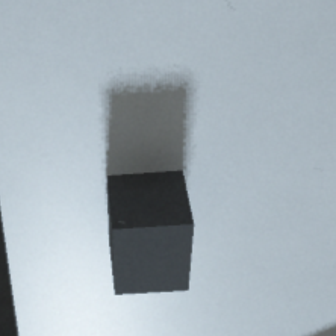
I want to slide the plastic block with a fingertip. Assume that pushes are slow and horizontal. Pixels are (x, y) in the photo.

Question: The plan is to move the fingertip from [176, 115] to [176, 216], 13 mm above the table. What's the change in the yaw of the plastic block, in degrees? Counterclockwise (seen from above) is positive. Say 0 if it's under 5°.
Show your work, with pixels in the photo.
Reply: In the photo, it goes mostly down.
The center of mass is at [148, 233]. Projected to the push's height, it's at [149, 243].
The push's line passes right of the center of mass.
Pushing down, right of the center of mass, turns it clockwise.
Answer: -11
